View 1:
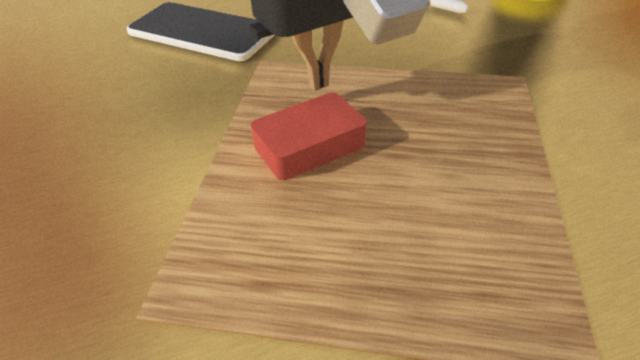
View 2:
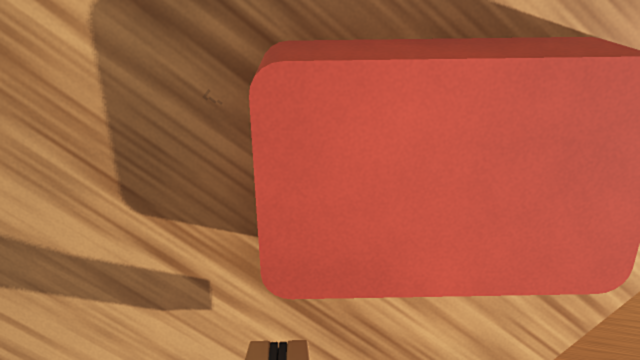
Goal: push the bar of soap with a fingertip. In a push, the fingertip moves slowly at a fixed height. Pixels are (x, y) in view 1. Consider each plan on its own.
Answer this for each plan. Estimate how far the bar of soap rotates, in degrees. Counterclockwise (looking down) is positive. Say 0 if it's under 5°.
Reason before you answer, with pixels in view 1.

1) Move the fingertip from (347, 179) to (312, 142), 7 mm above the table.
Center of mass: (309, 134)
The line of the push goes through the center of mass.
That leaves almost no lever to turn it.
Answer: 0

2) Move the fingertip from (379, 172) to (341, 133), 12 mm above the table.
Center of mass: (309, 134)
Looking along the push, its line passes 21 mm right of the center of mass.
Pushing on the right turns it counterclockwise.
Answer: 14
